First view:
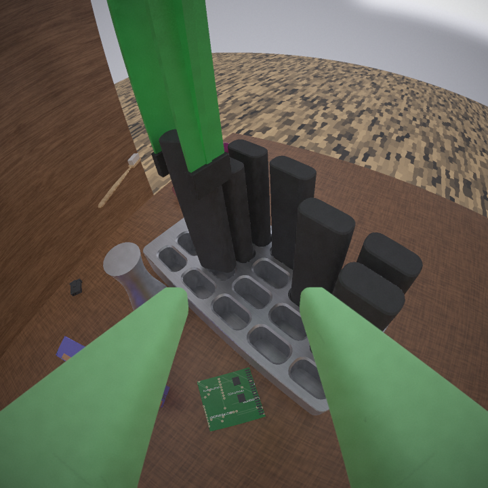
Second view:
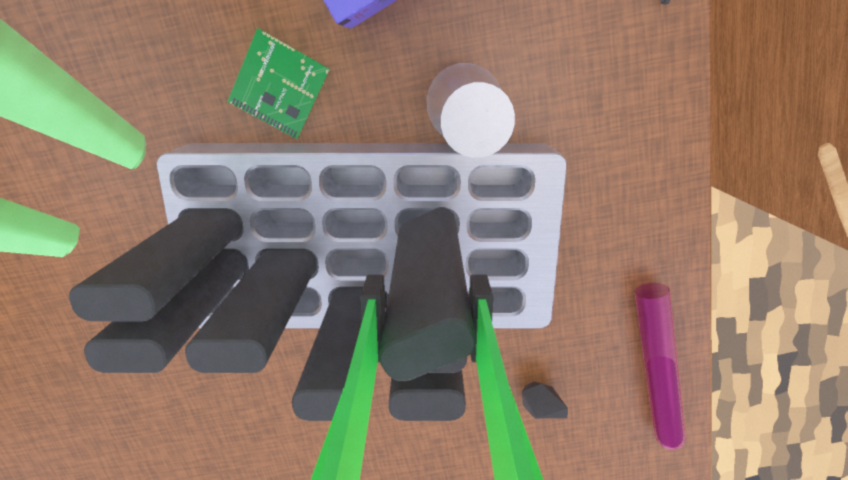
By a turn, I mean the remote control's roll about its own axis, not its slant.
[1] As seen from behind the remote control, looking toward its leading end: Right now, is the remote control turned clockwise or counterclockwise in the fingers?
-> counterclockwise

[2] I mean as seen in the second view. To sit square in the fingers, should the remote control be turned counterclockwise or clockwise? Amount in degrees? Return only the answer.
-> 26° clockwise
